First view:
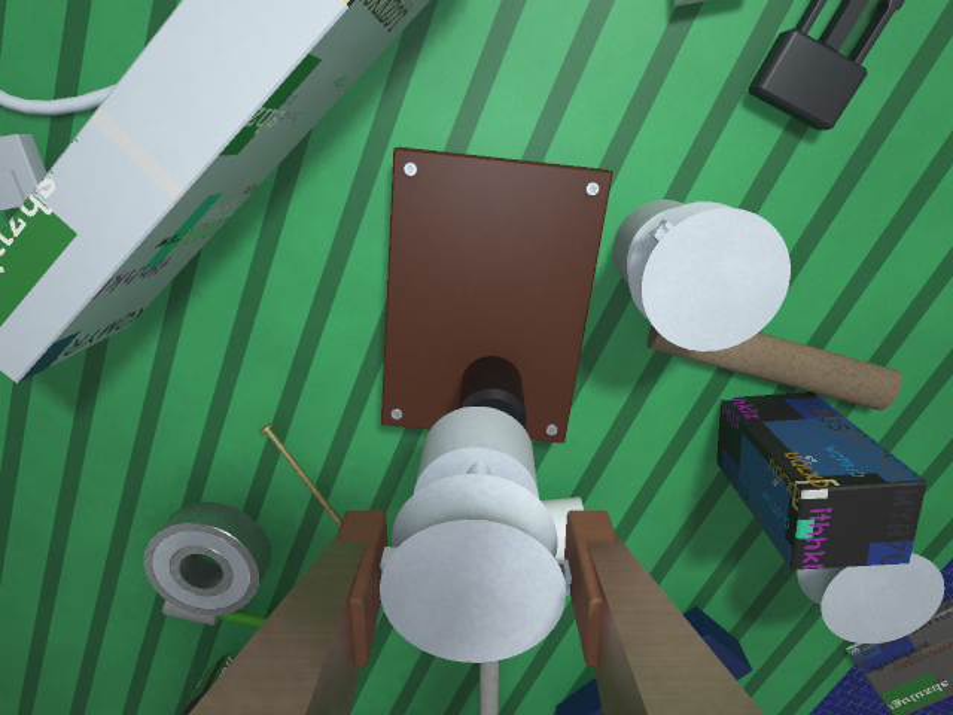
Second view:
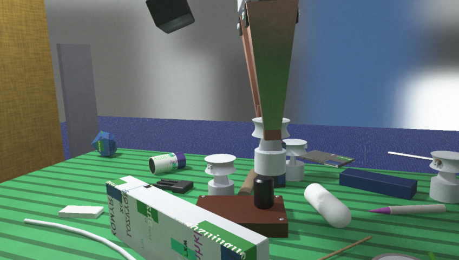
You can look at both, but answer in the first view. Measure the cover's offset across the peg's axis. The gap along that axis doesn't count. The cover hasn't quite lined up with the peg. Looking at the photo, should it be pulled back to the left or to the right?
It should be pulled back to the right.
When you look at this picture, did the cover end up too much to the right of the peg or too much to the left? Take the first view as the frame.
left
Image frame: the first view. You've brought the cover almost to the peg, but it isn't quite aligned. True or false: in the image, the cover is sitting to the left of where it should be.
True
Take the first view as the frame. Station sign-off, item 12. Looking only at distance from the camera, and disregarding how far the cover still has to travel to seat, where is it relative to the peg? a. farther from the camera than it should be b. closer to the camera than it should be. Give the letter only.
a
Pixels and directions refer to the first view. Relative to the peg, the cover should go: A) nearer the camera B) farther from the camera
A
